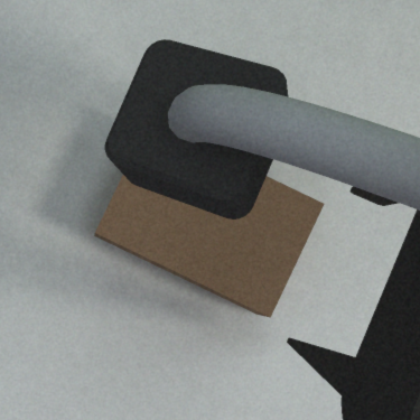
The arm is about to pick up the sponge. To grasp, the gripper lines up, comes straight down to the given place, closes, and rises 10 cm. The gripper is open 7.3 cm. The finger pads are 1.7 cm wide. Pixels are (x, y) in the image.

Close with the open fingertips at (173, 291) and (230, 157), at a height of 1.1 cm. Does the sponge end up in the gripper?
Yes
